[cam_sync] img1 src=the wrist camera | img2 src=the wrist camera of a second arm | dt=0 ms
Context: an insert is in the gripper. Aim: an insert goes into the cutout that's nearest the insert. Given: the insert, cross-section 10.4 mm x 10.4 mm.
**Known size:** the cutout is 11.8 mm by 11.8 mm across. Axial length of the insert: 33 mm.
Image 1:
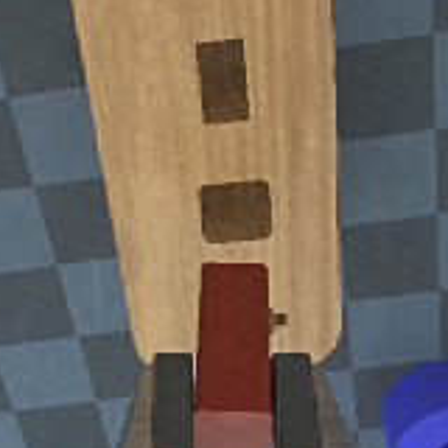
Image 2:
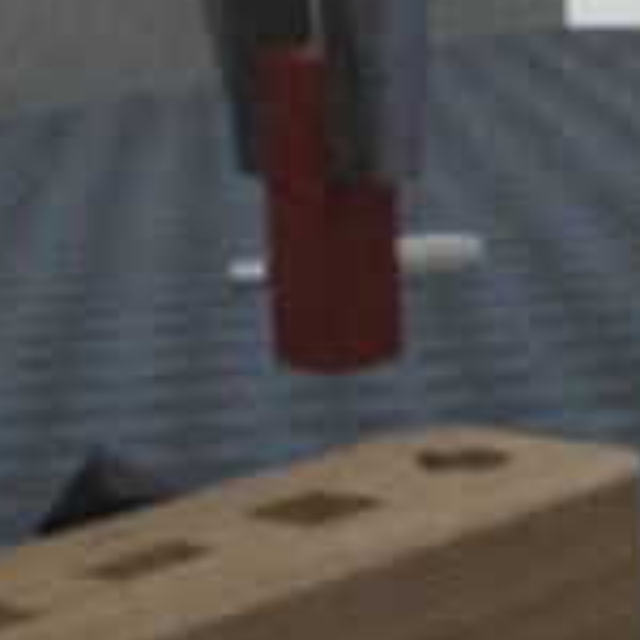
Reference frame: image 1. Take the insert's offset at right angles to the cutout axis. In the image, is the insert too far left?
Yes

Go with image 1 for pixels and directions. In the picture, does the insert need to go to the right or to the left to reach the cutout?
It needs to go to the right.

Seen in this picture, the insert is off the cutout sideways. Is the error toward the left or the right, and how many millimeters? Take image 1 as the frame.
Toward the left, 1 mm

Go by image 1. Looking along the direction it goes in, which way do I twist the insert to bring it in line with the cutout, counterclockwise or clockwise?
Twist it 6° counterclockwise.

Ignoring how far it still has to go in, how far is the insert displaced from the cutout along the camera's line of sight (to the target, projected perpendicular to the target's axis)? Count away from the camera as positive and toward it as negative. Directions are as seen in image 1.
+4 mm

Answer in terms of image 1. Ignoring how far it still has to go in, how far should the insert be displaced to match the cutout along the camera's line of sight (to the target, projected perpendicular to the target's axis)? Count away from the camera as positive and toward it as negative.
-4 mm

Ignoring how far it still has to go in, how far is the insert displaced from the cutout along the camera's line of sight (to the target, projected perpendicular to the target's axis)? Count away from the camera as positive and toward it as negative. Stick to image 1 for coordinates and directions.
+4 mm

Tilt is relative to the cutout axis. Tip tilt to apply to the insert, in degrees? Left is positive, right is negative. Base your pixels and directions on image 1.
+3°

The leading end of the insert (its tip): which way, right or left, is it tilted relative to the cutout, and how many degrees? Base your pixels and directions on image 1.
Right, 3°

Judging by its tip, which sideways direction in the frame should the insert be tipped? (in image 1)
Left
